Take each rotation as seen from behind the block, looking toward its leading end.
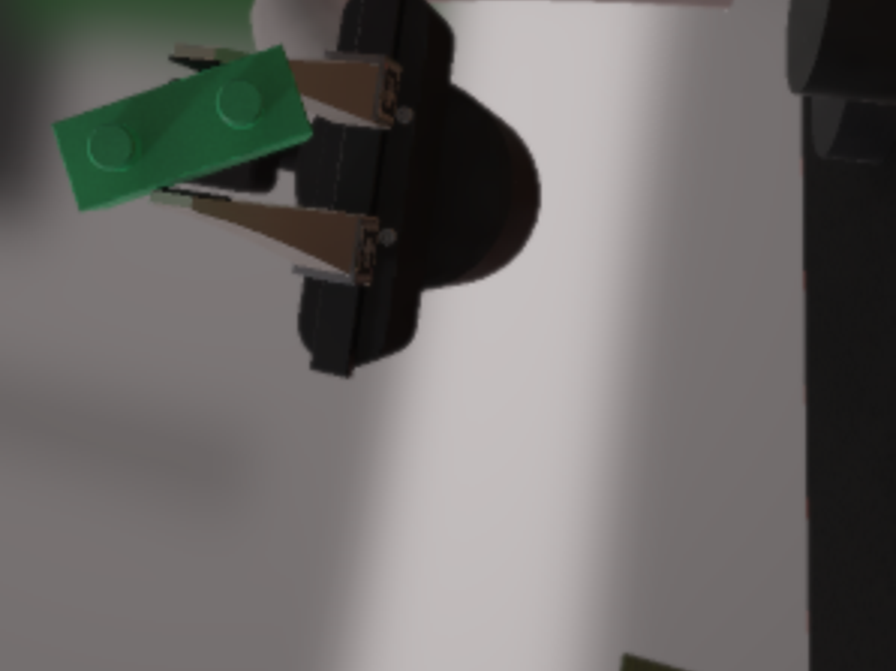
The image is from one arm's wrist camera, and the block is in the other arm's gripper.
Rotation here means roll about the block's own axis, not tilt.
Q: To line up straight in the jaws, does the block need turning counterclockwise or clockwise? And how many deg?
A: 27.6 deg counterclockwise
